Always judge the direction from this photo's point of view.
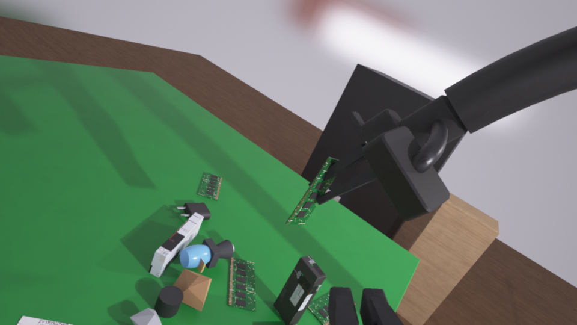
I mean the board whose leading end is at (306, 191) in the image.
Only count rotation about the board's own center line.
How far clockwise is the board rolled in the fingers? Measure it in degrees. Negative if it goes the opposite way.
-27

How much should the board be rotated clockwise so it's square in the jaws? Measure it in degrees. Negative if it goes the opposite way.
27

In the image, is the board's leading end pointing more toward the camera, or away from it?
toward
